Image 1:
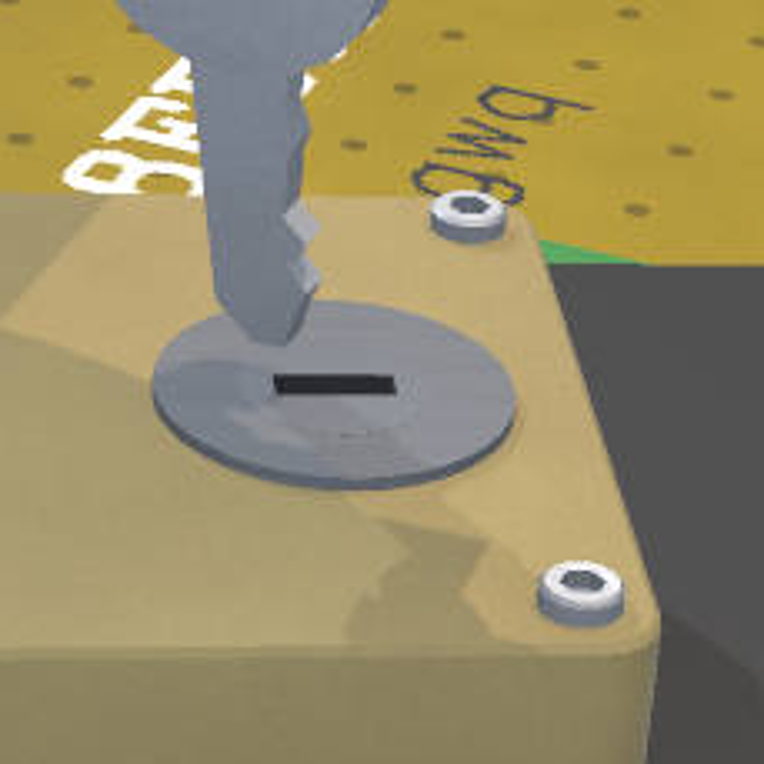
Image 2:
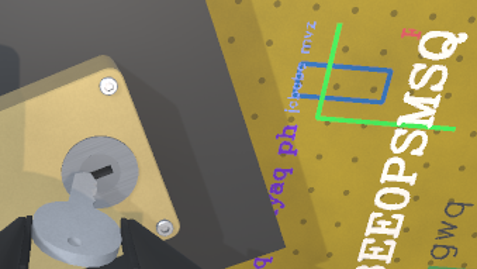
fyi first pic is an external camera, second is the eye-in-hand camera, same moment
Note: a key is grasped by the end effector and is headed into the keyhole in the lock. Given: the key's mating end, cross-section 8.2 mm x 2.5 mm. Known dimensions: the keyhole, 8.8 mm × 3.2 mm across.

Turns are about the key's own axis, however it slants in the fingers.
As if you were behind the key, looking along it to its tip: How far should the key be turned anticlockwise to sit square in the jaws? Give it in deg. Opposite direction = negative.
11

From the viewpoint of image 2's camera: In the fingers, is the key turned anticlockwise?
no
